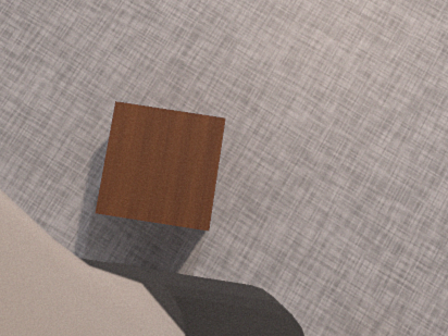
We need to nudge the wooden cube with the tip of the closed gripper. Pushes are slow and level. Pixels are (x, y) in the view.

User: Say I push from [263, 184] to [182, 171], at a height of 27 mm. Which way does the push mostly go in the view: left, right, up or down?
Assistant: left

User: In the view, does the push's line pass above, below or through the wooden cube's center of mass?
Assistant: Through it

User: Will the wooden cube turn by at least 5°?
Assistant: No
